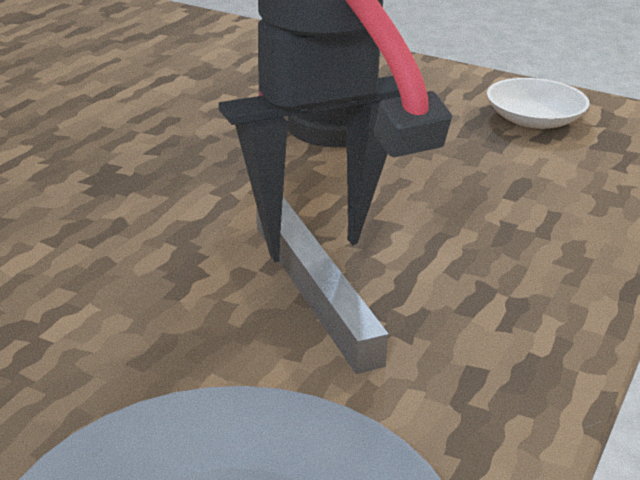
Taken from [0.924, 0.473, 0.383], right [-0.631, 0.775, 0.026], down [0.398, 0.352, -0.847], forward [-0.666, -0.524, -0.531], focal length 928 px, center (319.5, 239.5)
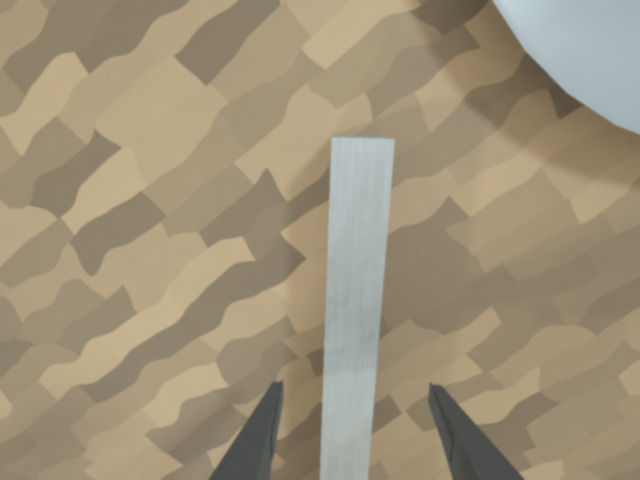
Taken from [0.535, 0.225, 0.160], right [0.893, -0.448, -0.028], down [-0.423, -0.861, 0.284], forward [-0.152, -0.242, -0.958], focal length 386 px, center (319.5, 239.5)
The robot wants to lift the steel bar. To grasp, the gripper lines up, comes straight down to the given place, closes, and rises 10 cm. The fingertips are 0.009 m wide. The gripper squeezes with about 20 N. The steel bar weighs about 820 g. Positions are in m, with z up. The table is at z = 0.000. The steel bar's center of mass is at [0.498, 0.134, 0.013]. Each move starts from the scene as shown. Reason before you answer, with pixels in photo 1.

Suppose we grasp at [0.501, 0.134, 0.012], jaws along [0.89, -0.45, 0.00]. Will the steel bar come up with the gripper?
Open fingertips: [277, 286] and [348, 269]
Their height above the table: 0.012 m
Way in: clear.
The fingers overlap it by 0.014 m from their tips.
Width at the pads: 0.021 m
Once gripped, the pads press on it head-on.
Weight: about 820 g
Center of mass: [314, 275], 0.002 m horizontally from the middle of where it's gripped
The pads can hold that.
Answer: Yes.

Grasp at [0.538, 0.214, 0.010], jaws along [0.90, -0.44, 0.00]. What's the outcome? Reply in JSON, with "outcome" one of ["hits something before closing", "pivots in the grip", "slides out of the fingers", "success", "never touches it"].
Open fingertips: [332, 363] and [409, 342]
Their height above the table: 0.010 m
Way in: clear.
The fingers overlap it by 0.017 m from their tips.
Width at the pads: 0.021 m
Once gripped, the pads press on it head-on.
Weight: about 820 g
Center of mass: [314, 275], 0.089 m horizontally from the middle of where it's gripped
That's more twist than the pads can resist.
Answer: {"outcome": "pivots in the grip"}
